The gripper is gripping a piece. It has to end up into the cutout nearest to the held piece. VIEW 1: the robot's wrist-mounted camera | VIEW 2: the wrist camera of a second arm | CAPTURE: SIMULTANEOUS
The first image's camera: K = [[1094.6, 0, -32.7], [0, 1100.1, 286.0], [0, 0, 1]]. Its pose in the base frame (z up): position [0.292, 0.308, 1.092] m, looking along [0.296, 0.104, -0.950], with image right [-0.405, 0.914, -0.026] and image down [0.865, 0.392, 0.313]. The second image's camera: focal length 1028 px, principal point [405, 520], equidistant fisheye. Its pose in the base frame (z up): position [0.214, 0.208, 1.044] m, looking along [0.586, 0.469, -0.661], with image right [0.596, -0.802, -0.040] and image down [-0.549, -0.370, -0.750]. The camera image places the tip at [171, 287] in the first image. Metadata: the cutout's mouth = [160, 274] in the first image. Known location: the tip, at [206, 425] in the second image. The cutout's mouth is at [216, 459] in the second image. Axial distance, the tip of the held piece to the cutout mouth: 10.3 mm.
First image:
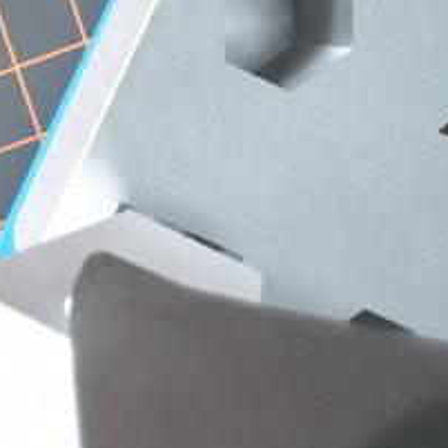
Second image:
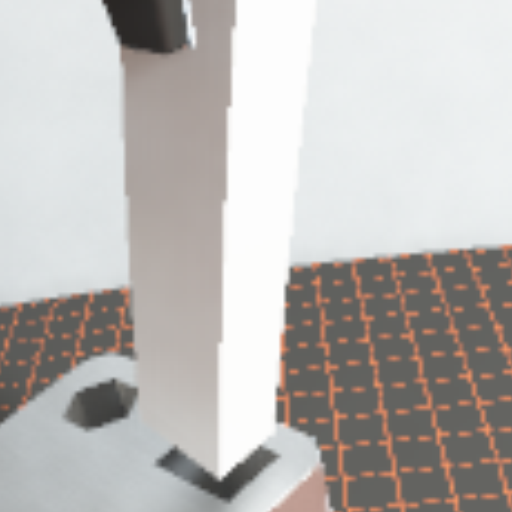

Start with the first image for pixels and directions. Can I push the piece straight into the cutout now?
Not yet. Swing the piece's back end 16° right and 7° down in the image, pivoting on its tip. Then guide it straight in.
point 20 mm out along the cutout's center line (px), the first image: [182, 301]
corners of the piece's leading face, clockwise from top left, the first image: [129, 209], [262, 273], [214, 365], [85, 301]
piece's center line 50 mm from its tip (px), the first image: [140, 330]
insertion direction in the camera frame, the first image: [-0.01, -0.24, 0.97]
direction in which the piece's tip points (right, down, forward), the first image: [0.26, -0.11, 0.96]
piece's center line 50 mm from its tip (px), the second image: [207, 261]
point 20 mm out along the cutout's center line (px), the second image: [197, 393]
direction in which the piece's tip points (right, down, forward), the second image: [-0.15, 0.56, 0.81]
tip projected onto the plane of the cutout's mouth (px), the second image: [215, 459]
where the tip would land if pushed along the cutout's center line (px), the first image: [161, 274]
